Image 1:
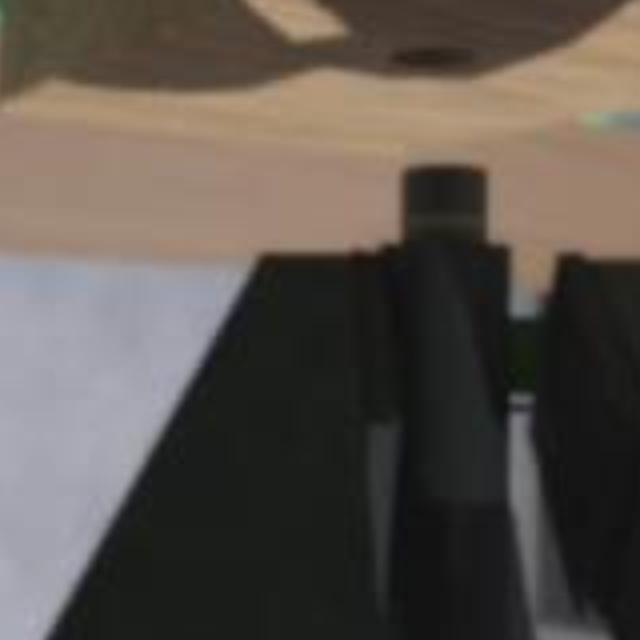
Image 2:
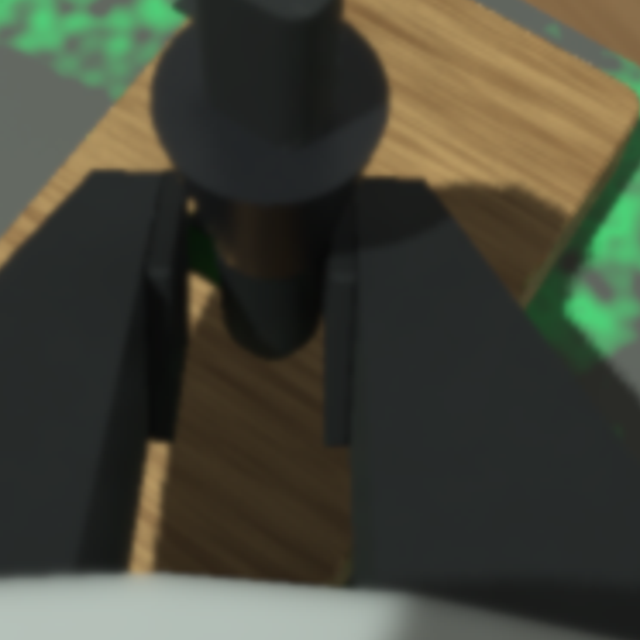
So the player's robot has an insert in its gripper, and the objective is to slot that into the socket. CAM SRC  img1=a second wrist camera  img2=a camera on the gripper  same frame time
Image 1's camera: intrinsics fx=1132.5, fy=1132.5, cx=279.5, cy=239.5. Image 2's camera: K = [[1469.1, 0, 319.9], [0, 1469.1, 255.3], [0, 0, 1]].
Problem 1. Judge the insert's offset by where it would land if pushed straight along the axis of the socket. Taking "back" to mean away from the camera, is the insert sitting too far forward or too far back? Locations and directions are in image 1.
too far forward

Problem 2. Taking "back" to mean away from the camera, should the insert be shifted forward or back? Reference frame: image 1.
back

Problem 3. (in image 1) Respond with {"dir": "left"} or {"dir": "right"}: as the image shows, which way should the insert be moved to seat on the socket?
{"dir": "left"}

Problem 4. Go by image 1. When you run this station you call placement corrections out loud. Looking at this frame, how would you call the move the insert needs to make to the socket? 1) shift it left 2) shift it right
1

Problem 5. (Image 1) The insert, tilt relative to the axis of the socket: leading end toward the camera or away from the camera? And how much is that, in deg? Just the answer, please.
0°

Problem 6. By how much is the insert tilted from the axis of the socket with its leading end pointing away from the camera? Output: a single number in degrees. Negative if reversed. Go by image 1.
0

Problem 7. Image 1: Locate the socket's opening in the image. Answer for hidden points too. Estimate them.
(433, 58)

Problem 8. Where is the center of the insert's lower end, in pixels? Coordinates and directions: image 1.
(444, 169)

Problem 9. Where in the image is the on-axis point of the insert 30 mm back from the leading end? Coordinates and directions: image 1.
(441, 587)

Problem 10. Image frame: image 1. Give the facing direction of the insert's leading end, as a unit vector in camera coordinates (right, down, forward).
[0.02, -1.00, 0.07]

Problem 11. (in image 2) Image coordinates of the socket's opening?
(274, 310)

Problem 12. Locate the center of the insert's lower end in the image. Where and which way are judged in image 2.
(272, 332)

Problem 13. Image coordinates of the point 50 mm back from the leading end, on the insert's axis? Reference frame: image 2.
(269, 53)

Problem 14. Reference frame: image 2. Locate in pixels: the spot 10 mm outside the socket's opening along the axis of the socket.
(274, 270)

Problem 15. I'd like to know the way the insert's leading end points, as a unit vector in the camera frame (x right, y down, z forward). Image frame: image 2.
[-0.03, 0.43, 0.90]

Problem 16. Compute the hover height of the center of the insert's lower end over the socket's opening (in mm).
9.8 mm

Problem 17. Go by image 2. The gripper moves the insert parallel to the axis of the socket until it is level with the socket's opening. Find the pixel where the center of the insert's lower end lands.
(272, 367)

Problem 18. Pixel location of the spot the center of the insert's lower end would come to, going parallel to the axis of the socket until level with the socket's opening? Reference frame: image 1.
(445, 37)
